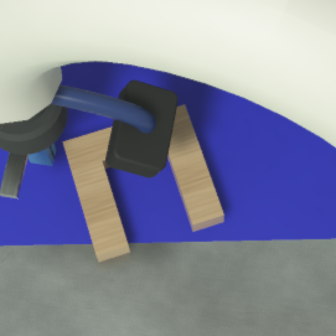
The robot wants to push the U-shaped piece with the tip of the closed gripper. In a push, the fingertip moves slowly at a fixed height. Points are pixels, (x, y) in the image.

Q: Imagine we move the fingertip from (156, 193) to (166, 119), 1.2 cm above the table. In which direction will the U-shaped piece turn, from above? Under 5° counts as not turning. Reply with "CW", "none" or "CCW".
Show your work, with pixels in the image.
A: In the image, it goes mostly up.
The center of mass is at (139, 173).
The push's line passes right of the center of mass.
Pushing up, right of the center of mass, turns it counterclockwise.
Answer: CCW
